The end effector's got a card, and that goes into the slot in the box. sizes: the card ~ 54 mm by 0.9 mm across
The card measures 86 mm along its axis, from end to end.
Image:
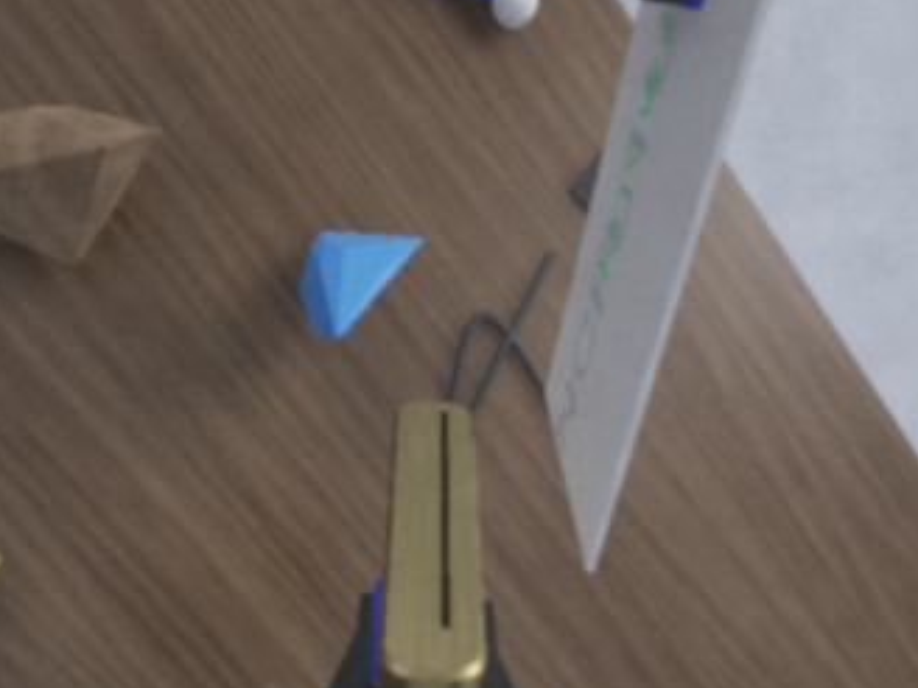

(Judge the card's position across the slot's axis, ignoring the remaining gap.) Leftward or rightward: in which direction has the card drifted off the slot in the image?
Rightward
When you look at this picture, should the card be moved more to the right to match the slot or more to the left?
left
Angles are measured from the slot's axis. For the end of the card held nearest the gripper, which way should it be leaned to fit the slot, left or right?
left
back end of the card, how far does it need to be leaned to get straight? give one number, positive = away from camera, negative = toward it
-7°
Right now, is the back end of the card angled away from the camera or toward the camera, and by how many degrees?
Away from the camera, 7 degrees
